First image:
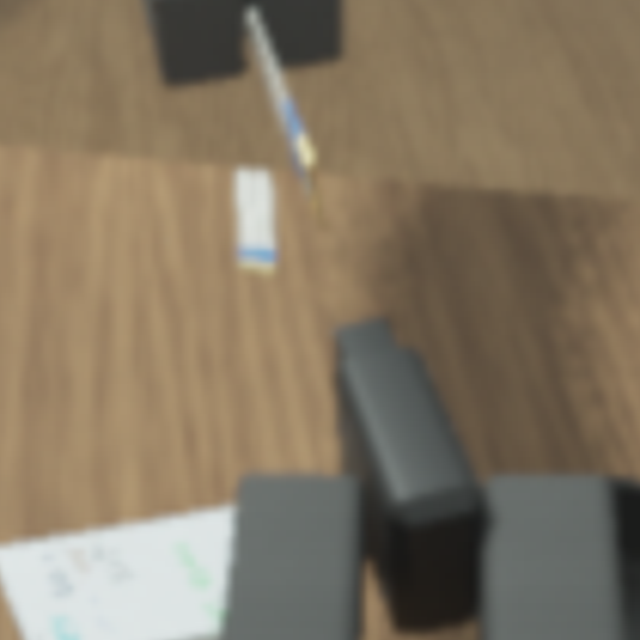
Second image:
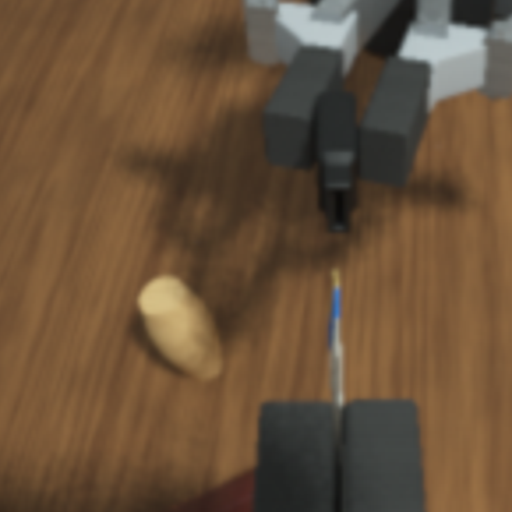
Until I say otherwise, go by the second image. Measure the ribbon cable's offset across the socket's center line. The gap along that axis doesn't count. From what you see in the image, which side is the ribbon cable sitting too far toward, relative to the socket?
The left
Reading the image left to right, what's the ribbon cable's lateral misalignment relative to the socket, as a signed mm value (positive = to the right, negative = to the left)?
-1.2 mm
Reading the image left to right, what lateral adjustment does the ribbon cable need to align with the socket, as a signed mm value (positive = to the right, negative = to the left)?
+1.2 mm
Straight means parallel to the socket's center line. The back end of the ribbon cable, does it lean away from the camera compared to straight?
No
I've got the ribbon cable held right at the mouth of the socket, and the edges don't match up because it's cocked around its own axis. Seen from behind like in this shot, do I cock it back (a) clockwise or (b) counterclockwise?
b
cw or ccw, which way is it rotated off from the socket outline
cw
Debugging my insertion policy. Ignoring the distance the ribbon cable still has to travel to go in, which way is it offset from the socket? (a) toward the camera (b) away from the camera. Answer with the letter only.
a
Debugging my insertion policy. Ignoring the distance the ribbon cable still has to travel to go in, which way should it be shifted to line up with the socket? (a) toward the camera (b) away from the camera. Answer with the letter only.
b
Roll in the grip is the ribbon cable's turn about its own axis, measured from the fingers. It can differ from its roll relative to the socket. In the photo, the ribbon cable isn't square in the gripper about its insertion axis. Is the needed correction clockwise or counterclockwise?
Counterclockwise
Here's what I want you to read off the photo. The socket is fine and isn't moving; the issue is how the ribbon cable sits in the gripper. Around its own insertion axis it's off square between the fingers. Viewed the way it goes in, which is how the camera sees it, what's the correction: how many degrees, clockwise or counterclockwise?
7 degrees counterclockwise
